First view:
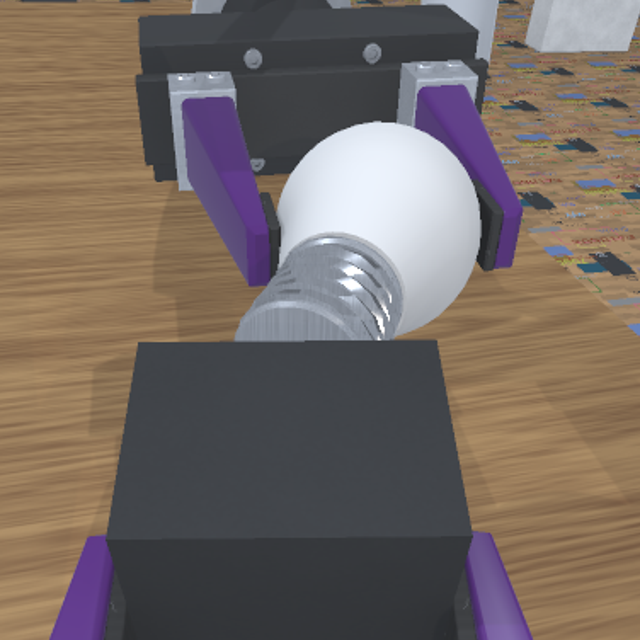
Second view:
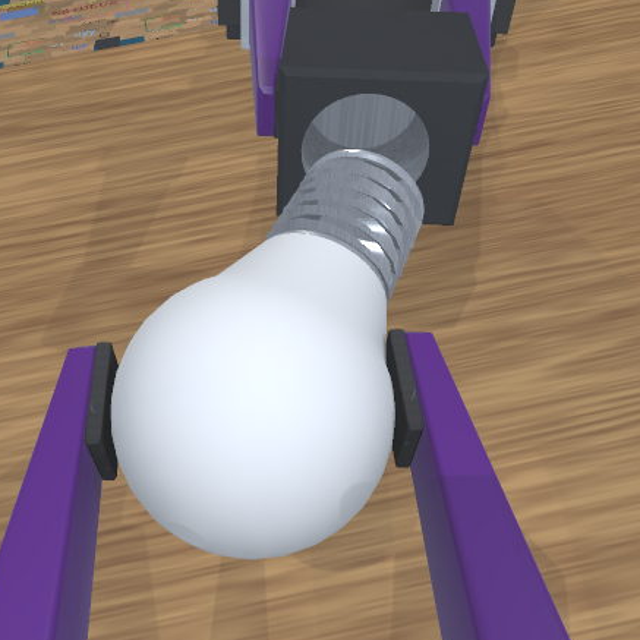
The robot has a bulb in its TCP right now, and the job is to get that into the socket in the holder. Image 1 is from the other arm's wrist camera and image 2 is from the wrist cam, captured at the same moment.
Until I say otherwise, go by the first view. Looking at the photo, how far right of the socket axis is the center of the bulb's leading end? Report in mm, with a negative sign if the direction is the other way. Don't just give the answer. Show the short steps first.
Leading end at [298, 368], socket at [299, 423]
Gap along the axis ≈ 14.8 mm
Pushed straight in, it lands at [300, 432]
Its miss has a component of 0.2 px right
Scale that way ≈ 6.28 px/mm
Offset = 0.2 / 6.28 = 0.0 mm
=> 0.0
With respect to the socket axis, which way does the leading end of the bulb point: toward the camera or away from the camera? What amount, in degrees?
9° toward
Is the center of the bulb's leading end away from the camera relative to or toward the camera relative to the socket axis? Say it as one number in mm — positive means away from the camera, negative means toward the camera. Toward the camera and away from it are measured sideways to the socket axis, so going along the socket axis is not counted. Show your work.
The first view: leading end at [298, 368], socket at [299, 423]
The second view: leading end at [364, 198], socket at [364, 153]
Let g be the gap along the axis, d the offset away from the first view's camera, and s the offset to the right in the first view
s ≈ 0.0 mm
In the first view it looks 9.4 mm out along the axis: 0.73 g - 0.69 d = 9.4
In the second view it looks 9.0 mm out along the axis: 0.5 g + 0.86 d - 0.13 s = 9.0
Solving: g = 14.7 mm, d = 1.9 mm
=> +1.9
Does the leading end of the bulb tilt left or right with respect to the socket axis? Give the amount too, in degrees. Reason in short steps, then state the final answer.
Leading end at [298, 368]
50 mm back along its center line: [371, 243]
If it were straight, that would be at [295, 206]
The difference has a component of 76.0 px right
At about 4.71 px/mm, that's 76.0 / 4.71 = 16.1 mm
Its back end leans asin(16.1 / 50) = 19° that way, so its leading end points left
=> 19° left
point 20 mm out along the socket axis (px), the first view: [297, 340]
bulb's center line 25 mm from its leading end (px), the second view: [319, 283]
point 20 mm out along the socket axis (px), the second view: [366, 205]
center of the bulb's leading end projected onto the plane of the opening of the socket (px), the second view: [363, 160]
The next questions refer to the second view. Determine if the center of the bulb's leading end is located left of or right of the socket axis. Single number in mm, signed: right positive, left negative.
-0.3
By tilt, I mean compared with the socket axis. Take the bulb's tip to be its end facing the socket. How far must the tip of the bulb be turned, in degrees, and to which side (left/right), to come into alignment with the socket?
20 degrees, left
